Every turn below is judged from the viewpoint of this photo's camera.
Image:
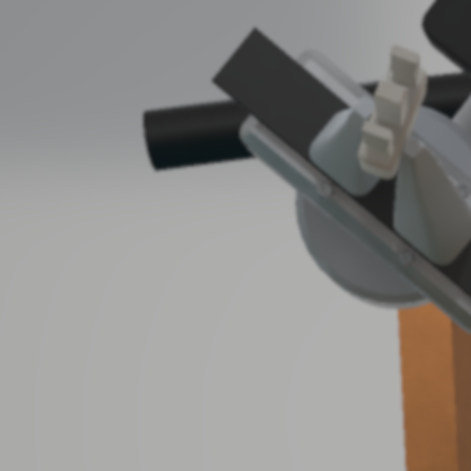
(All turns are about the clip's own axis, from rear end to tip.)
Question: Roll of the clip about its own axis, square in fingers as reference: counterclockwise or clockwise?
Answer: Counterclockwise
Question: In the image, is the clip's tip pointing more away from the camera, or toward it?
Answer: Toward
